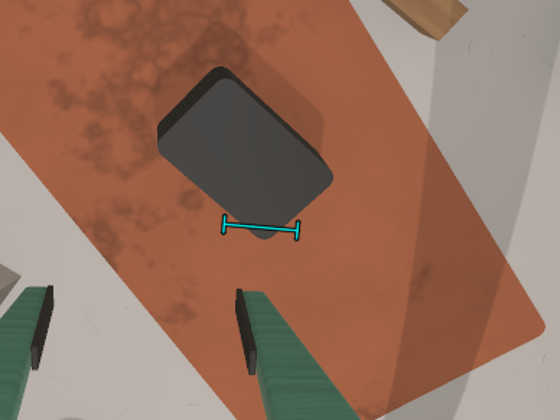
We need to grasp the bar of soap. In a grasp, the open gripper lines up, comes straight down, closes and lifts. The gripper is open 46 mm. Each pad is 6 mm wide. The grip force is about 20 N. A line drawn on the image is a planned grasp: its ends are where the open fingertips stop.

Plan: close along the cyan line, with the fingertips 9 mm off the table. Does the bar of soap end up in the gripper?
No.
